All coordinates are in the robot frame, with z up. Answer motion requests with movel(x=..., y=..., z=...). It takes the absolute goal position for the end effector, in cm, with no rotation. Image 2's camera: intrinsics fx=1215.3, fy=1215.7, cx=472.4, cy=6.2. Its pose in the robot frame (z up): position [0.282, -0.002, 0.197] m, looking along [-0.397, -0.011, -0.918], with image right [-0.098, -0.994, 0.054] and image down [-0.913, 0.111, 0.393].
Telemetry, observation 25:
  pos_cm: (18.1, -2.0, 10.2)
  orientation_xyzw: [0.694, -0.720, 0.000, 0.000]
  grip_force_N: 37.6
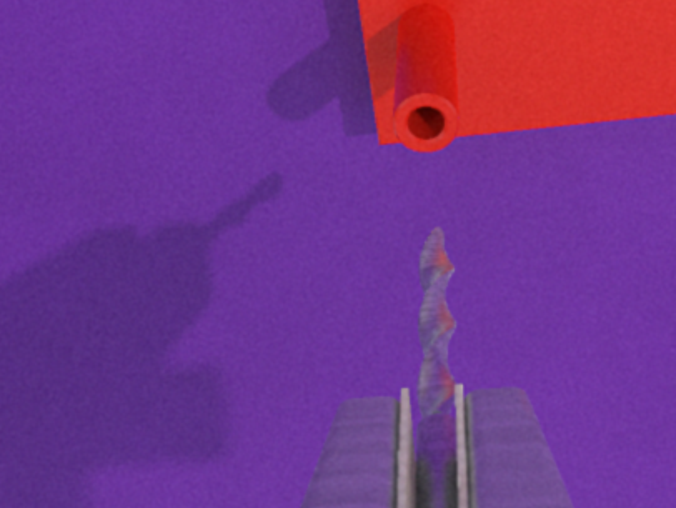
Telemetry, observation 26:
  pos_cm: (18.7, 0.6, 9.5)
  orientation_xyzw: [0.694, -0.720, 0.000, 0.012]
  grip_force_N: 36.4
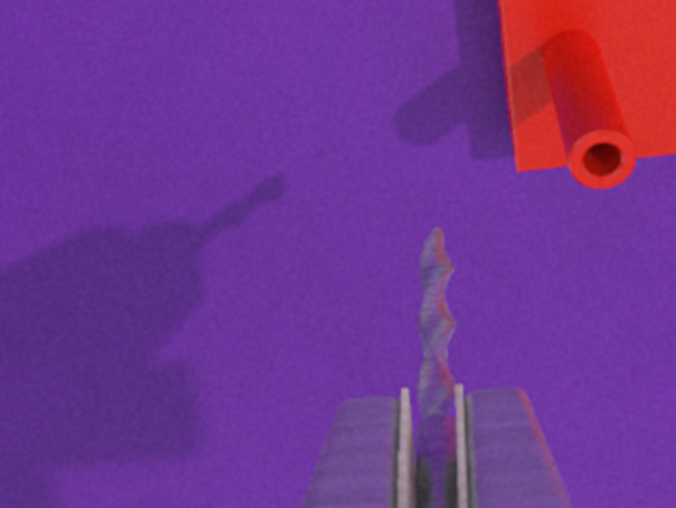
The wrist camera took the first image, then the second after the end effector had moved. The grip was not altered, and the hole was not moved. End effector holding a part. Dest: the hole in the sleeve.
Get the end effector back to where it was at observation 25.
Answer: movel(x=18.1, y=-2.0, z=10.2)
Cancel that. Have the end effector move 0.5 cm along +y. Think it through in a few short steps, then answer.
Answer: Now at (18.7, 0.6, 9.5)
Move by (0.0, 0.5, 0.0)
x: 18.7 + 0.0 = 18.7
y: 0.6 + 0.5 = 1.1
z: 9.5 + 0.0 = 9.5
Final answer: movel(x=18.7, y=1.1, z=9.5)
